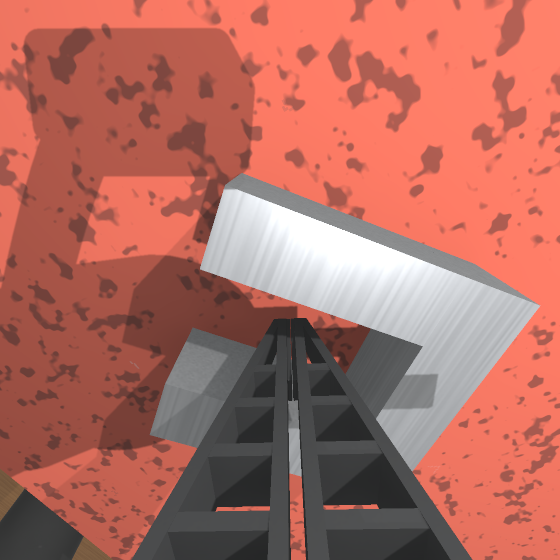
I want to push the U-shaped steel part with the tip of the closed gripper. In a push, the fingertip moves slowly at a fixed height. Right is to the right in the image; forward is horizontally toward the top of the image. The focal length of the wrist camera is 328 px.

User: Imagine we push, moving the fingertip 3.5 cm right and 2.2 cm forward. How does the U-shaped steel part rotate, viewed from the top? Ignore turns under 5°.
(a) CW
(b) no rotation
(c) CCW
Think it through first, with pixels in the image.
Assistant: The push goes from (290, 327) to (397, 271).
In the image, it goes mostly right.
The center of mass is at (335, 350). Projected to the push's height, it's at (333, 341).
The push's line passes above the center of mass.
Pushing right, above the center of mass, turns it clockwise.
Answer: a
